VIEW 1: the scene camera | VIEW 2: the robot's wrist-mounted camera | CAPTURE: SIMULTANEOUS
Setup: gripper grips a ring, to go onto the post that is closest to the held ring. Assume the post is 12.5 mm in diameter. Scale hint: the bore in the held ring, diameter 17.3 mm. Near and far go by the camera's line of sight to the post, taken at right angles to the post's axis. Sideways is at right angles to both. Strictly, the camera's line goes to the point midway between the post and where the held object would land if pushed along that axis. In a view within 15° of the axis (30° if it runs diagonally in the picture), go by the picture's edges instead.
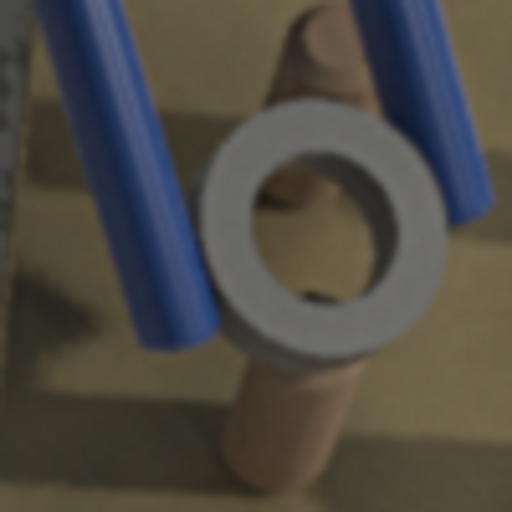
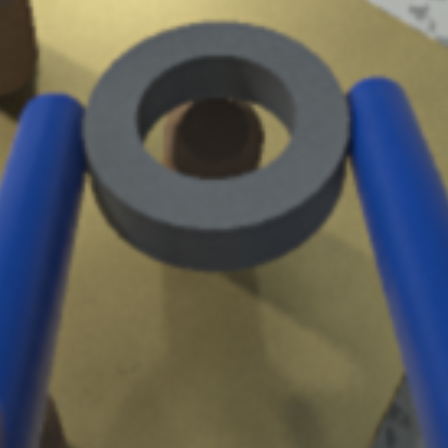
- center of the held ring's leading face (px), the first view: (299, 247)
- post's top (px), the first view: (316, 332)
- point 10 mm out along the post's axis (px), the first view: (334, 284)
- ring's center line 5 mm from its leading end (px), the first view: (317, 233)
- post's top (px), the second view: (214, 128)
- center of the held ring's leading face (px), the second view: (217, 157)
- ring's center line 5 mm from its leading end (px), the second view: (216, 126)
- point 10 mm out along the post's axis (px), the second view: (219, 90)
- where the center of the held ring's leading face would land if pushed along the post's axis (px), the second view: (214, 184)
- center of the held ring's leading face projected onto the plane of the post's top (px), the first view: (286, 284)

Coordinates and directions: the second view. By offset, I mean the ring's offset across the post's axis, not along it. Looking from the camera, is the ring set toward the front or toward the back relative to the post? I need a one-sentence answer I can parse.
It is set toward the front.

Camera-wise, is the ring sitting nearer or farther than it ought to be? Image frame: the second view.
nearer

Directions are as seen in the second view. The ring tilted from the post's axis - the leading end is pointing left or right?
right

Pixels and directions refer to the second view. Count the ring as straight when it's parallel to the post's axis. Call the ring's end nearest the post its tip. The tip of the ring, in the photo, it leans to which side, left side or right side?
right

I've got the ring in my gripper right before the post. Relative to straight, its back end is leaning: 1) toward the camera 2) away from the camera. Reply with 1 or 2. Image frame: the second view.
2

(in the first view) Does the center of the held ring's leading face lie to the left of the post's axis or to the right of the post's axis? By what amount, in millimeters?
left, 4.9 mm
